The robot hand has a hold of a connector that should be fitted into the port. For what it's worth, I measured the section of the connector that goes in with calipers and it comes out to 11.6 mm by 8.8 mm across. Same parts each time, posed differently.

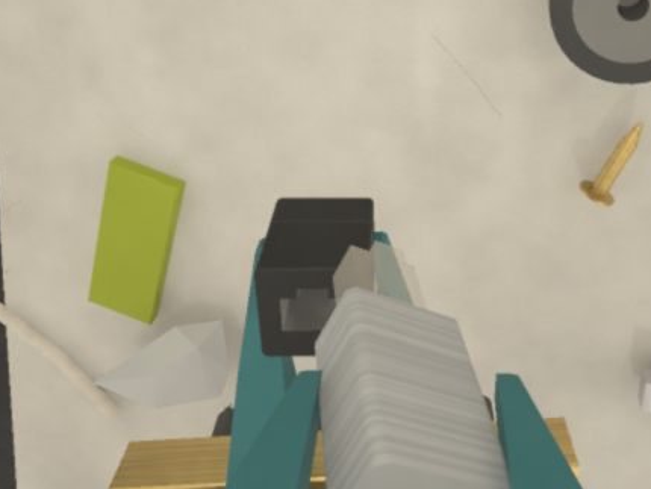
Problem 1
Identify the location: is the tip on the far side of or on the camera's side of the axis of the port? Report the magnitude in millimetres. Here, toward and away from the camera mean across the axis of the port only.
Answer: camera's side, 18.7 mm

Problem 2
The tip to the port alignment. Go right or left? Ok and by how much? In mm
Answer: left, 9.4 mm

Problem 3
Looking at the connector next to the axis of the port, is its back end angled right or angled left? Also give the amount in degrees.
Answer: right, 9.0°

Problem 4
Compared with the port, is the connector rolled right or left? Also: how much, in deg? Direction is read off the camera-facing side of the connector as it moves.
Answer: right, 28.0°

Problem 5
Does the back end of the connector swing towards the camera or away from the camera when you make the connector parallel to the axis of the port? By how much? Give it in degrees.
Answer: towards, 0.1°

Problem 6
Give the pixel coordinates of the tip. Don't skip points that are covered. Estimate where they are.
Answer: (373, 271)

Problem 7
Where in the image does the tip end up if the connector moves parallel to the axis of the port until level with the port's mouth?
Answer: (375, 234)

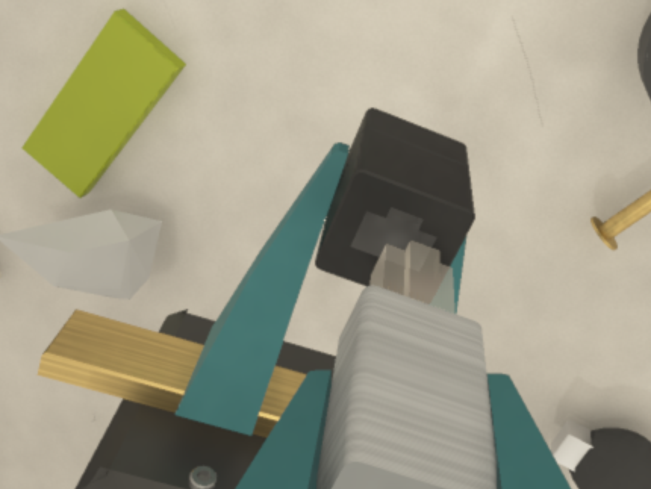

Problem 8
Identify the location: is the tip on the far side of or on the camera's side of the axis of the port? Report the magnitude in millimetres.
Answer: far side, 4.3 mm

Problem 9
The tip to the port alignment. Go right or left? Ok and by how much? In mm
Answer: left, 3.2 mm

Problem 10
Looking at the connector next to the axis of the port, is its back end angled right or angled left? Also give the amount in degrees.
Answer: right, 0.2°

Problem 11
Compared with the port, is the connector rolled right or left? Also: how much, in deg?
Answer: right, 0.2°

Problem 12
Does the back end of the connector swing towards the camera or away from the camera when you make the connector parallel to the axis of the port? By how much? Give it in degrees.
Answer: towards, 1.3°

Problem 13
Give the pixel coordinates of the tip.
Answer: (411, 270)

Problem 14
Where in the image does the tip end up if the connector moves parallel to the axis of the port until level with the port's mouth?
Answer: (411, 265)

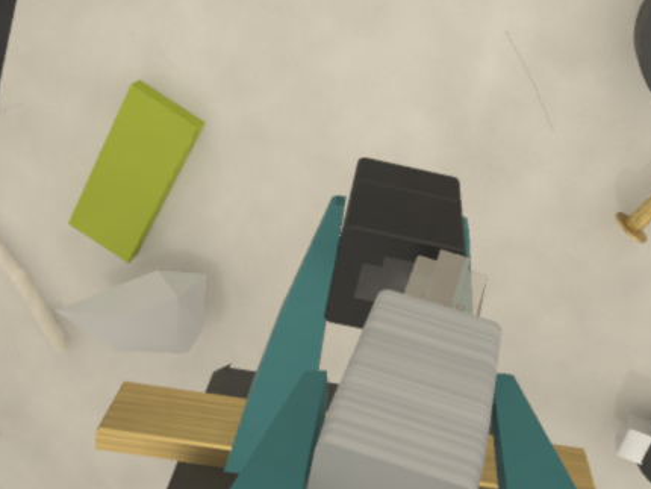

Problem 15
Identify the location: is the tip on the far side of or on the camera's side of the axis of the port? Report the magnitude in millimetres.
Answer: camera's side, 4.1 mm

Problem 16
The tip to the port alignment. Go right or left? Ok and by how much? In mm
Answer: left, 9.1 mm

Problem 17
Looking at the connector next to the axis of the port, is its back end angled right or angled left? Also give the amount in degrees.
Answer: left, 10.2°

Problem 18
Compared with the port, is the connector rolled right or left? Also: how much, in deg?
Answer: left, 1.5°

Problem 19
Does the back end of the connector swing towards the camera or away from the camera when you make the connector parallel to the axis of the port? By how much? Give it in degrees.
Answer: away, 2.9°

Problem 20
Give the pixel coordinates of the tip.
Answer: (448, 281)

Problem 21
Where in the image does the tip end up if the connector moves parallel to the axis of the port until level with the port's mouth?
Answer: (447, 268)

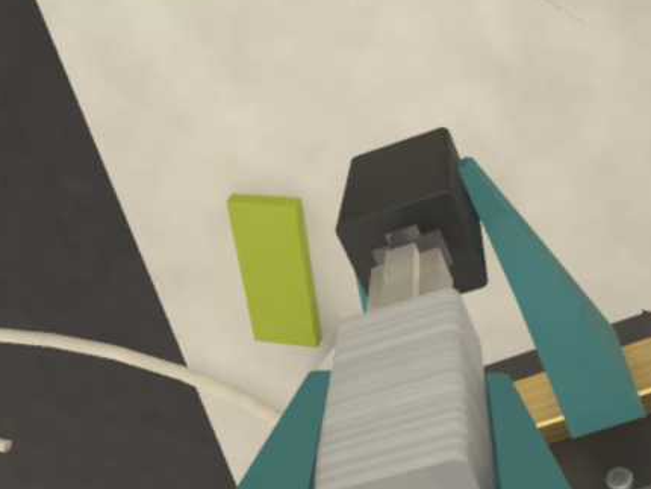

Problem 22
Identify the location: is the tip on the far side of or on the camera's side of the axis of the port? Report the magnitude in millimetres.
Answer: camera's side, 0.1 mm

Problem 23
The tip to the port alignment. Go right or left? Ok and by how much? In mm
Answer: 0.0 mm

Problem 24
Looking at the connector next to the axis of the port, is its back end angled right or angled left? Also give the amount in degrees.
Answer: right, 0.2°

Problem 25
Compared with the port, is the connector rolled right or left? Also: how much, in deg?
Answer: 0.0°

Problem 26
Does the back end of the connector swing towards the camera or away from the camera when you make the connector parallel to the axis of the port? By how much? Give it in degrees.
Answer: away, 0.1°

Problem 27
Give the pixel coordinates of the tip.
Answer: (412, 273)

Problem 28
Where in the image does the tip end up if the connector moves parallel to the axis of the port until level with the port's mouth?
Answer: (412, 257)

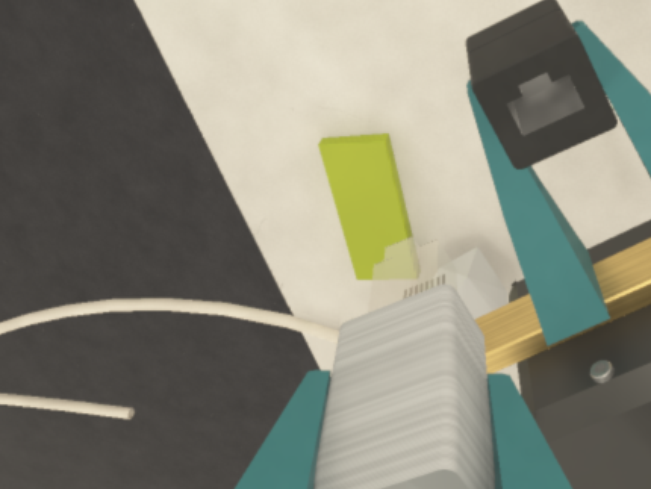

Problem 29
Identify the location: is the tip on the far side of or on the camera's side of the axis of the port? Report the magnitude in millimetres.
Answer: far side, 14.3 mm

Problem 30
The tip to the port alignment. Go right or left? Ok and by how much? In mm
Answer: right, 25.8 mm

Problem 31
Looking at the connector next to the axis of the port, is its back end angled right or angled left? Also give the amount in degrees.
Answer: left, 0.8°

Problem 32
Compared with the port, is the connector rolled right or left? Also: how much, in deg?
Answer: right, 0.6°

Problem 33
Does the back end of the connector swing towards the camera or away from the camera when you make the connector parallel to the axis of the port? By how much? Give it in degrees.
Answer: towards, 1.9°

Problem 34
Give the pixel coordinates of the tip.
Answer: (415, 265)

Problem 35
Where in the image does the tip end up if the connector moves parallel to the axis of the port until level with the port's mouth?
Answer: (417, 191)

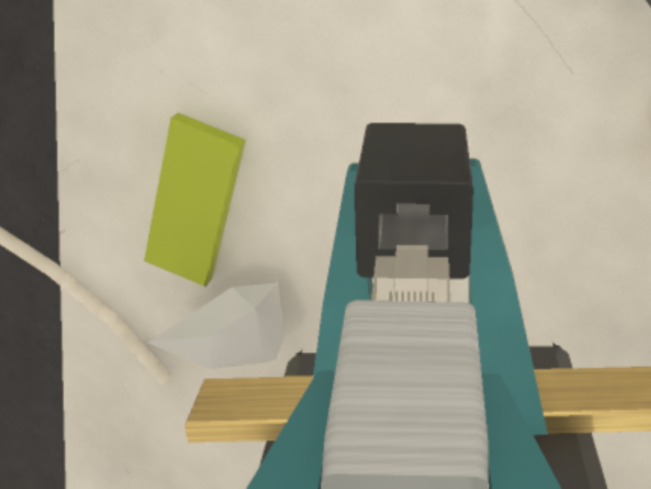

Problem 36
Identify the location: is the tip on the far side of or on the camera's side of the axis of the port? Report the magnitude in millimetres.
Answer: 0.0 mm

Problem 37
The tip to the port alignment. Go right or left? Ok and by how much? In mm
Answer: 0.0 mm

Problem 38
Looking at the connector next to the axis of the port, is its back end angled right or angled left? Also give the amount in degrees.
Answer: 0.0°

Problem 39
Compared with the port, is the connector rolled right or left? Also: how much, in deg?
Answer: 0.0°

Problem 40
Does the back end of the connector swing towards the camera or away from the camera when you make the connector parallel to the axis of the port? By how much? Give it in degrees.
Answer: 0.0°

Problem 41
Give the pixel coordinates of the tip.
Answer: (412, 273)

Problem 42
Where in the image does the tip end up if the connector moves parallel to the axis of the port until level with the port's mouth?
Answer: (413, 232)

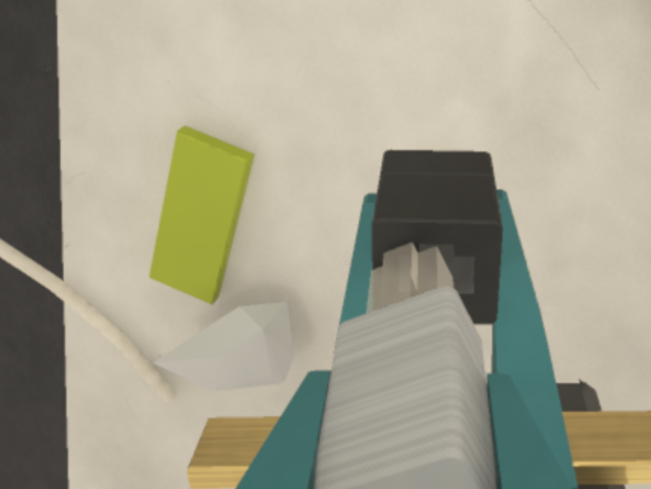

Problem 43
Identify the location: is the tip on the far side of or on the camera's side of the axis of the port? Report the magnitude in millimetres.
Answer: camera's side, 0.3 mm

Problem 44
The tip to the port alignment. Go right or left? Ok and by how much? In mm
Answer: right, 3.9 mm

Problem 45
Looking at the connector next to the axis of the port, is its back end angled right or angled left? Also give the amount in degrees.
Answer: right, 0.8°

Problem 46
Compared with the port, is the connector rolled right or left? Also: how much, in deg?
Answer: left, 24.6°

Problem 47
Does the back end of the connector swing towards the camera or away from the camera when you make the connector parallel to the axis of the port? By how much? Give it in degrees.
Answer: towards, 0.1°

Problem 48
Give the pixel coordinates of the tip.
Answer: (412, 273)

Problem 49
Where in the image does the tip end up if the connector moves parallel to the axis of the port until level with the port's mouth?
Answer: (412, 272)

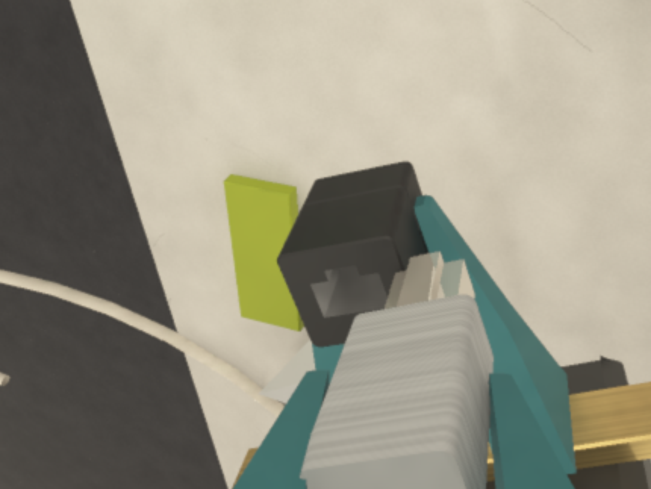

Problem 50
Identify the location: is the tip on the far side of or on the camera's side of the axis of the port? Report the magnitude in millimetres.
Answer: camera's side, 7.2 mm

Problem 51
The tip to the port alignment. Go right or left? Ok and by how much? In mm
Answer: left, 13.3 mm

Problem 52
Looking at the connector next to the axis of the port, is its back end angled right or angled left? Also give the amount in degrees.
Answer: left, 2.6°

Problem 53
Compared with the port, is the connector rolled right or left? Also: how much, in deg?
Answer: left, 2.0°

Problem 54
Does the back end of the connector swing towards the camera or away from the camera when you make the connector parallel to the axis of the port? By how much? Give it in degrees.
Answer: away, 5.6°

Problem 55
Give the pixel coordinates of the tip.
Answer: (435, 282)

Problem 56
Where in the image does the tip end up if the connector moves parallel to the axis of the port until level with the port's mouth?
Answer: (435, 280)
